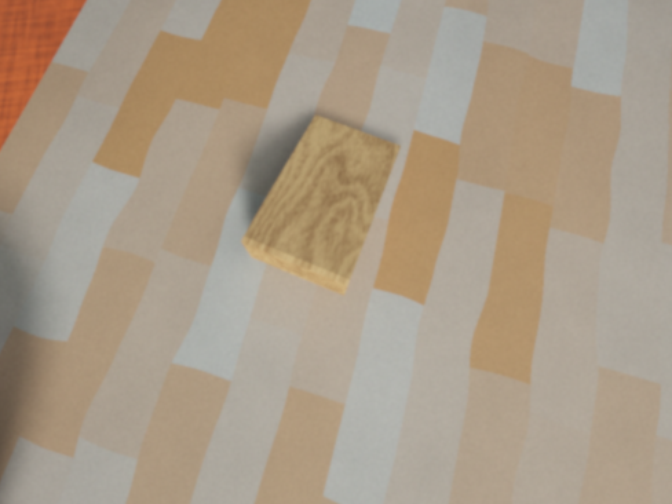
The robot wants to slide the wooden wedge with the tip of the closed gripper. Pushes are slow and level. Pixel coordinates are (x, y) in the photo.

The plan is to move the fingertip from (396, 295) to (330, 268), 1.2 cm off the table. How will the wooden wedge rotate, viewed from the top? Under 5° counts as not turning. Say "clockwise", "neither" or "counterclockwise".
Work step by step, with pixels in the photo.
In the photo, it goes mostly left.
The center of mass is at (320, 213).
The push's line passes below the center of mass.
Pushing left, below the center of mass, turns it clockwise.
Answer: clockwise
